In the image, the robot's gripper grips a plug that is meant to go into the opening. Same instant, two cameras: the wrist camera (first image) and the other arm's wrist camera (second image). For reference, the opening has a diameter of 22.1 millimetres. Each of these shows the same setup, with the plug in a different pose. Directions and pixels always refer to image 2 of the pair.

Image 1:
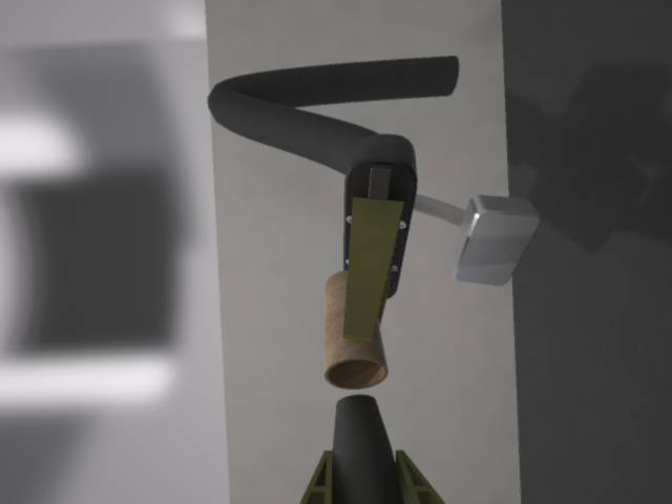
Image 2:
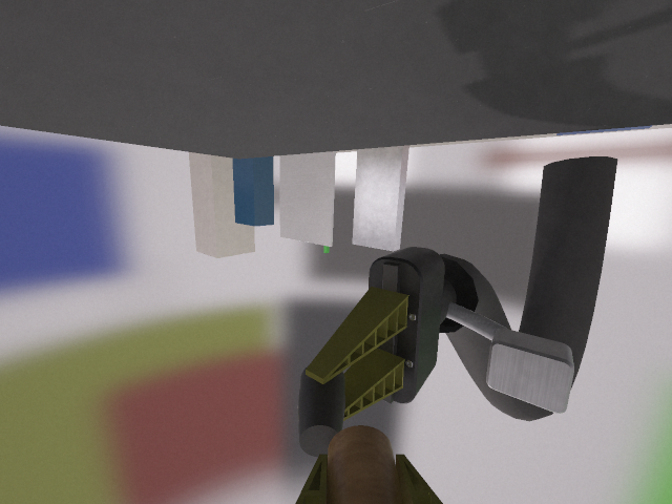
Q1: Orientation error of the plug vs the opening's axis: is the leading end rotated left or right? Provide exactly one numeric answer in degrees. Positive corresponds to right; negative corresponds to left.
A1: 0.8
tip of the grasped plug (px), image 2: (320, 441)
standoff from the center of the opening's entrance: 3.9 mm

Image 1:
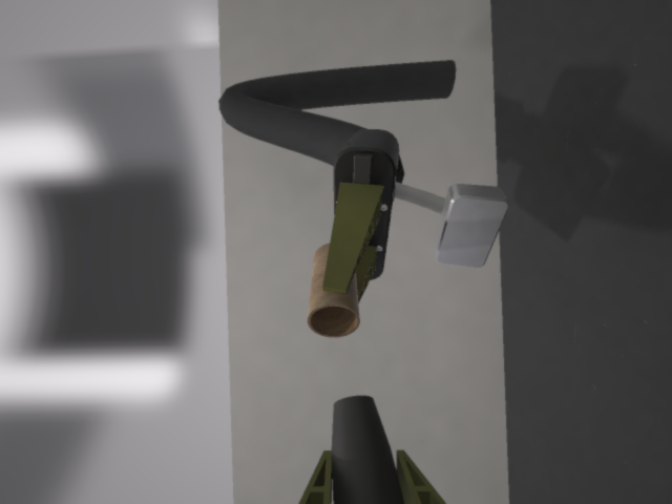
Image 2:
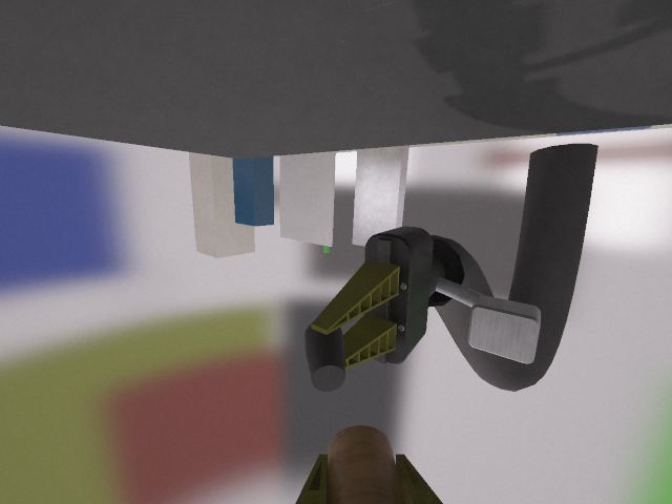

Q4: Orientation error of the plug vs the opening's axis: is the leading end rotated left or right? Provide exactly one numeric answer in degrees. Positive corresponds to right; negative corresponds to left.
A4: 6.5
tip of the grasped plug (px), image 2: (328, 378)
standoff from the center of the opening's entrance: 30.0 mm

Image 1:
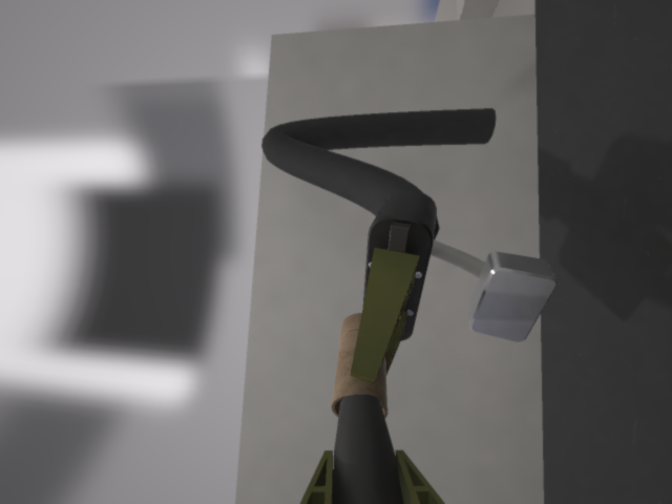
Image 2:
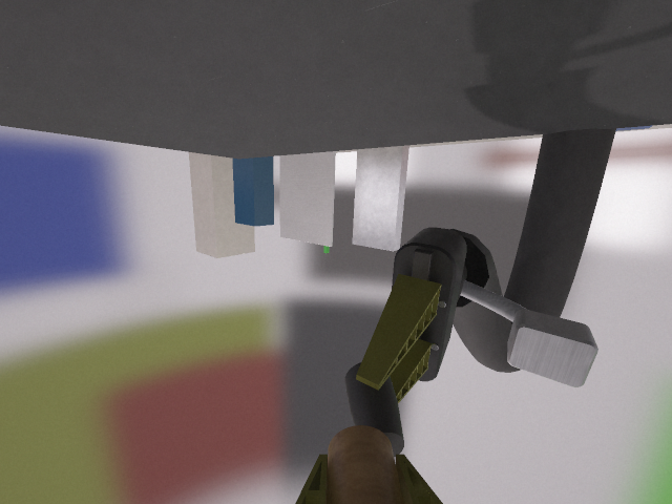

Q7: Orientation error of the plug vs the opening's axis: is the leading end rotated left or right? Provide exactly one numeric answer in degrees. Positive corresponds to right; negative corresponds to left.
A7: 3.8
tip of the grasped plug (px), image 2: (383, 447)
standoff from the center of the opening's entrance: 1.6 mm

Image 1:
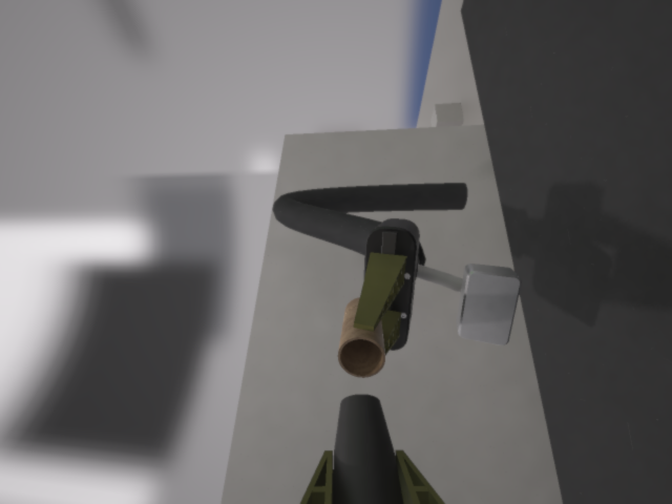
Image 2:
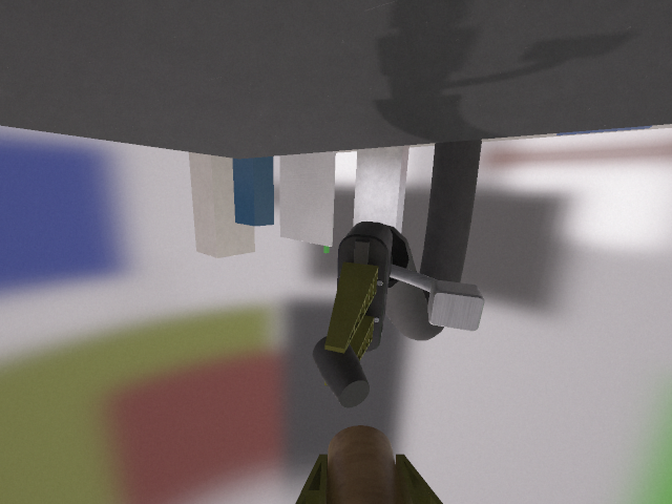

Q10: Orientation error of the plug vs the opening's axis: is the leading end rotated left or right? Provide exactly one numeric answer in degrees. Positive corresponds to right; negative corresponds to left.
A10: 21.1
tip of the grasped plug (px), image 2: (355, 394)
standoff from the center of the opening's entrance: 28.8 mm
